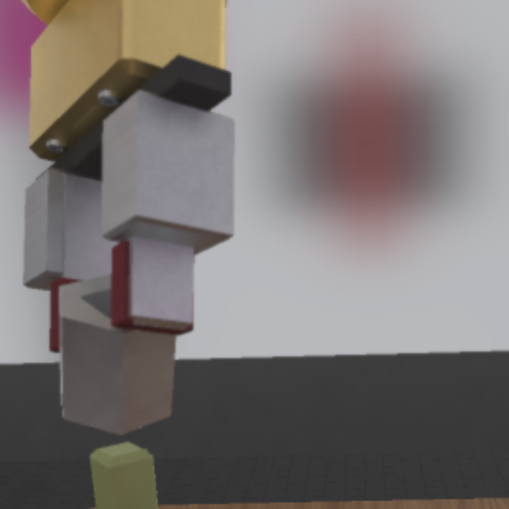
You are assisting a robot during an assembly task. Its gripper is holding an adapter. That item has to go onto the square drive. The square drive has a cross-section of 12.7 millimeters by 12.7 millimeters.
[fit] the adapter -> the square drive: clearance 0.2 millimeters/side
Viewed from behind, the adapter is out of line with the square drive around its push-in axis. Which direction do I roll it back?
Clockwise
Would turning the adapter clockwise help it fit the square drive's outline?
Yes.
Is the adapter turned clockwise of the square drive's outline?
No.
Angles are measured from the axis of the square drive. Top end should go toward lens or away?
away
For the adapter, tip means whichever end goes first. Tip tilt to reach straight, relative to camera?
19.1° toward the camera.
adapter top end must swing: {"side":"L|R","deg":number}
{"side":"L","deg":6.3}
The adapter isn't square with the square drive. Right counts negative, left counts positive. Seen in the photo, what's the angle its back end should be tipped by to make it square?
6.3°
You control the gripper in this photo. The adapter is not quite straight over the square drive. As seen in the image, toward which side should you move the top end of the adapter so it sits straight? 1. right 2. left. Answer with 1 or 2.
2
